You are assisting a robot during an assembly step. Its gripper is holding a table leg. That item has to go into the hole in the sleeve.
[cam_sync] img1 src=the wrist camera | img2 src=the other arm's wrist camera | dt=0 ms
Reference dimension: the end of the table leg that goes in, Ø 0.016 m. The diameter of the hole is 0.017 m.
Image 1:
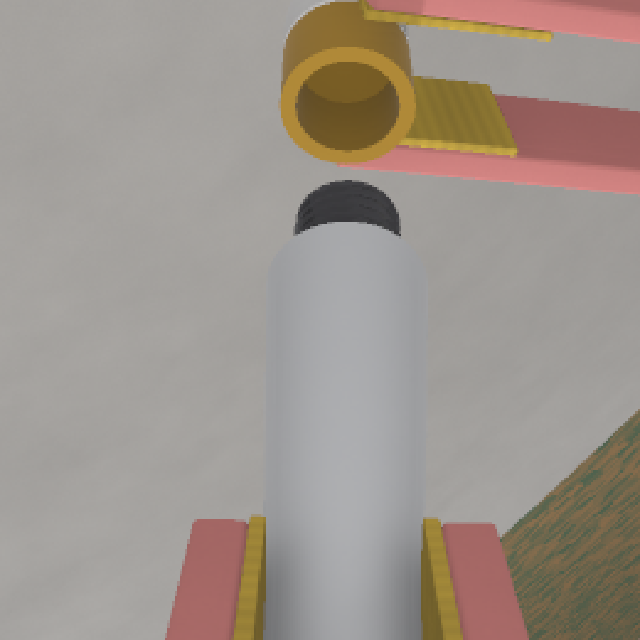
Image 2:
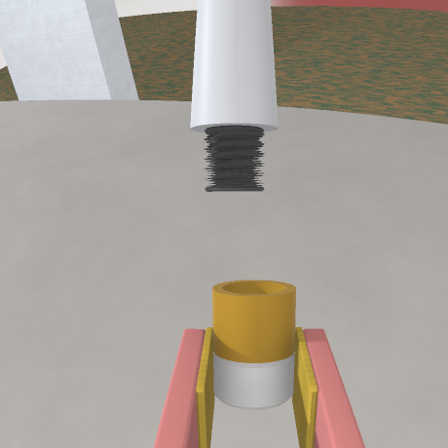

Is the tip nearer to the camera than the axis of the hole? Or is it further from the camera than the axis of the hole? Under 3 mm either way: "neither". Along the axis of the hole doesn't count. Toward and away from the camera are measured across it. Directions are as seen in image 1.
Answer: further
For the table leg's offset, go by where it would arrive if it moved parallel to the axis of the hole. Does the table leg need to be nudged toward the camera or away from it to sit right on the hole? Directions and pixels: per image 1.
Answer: Toward it
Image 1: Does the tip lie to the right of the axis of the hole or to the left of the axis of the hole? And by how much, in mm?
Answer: left, 0.4 mm
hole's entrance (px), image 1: (347, 107)
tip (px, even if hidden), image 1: (347, 221)
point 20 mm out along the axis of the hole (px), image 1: (349, 172)
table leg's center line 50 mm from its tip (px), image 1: (345, 459)
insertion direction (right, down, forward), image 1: [0.04, -0.63, 0.77]
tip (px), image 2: (234, 191)
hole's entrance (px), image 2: (254, 287)
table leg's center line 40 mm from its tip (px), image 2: (234, 41)
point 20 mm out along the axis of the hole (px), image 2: (254, 212)
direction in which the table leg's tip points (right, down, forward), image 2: [0.00, 0.99, 0.14]
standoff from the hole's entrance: 25.4 mm
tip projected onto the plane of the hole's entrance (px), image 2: (234, 288)
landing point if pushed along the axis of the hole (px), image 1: (345, 134)
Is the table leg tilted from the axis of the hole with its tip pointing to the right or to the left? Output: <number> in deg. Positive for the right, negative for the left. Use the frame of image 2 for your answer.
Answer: 0
